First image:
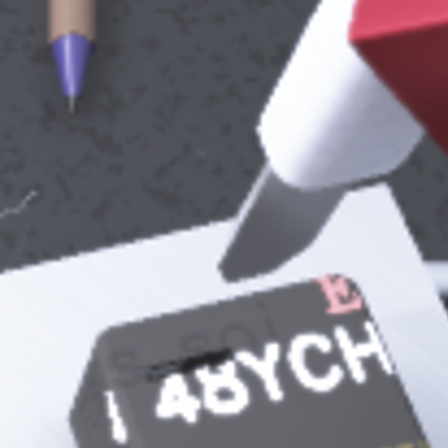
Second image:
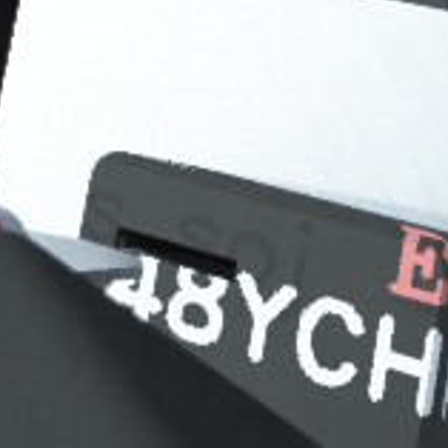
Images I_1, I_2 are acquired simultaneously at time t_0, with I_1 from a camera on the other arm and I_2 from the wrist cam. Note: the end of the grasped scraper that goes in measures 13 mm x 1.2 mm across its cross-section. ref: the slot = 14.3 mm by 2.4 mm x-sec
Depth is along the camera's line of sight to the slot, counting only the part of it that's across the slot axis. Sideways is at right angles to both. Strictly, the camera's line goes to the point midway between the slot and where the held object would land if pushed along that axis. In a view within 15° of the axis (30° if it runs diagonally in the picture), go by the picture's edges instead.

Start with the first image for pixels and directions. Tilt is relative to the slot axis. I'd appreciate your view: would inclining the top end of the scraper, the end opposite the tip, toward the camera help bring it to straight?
No

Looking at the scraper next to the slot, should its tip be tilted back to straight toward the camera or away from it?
Its tip should be tilted back toward the camera.

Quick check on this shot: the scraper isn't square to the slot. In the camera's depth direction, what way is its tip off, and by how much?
Away from the camera, 2°

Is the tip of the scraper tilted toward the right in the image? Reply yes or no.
no

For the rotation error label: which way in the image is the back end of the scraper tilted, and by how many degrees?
Right, 2°

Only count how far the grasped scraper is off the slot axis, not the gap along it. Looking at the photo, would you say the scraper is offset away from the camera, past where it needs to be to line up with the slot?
Yes

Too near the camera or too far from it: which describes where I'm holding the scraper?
Too far from it.

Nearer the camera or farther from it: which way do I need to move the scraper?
Nearer the camera.

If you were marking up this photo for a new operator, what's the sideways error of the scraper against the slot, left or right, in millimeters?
Right, 1.7 mm
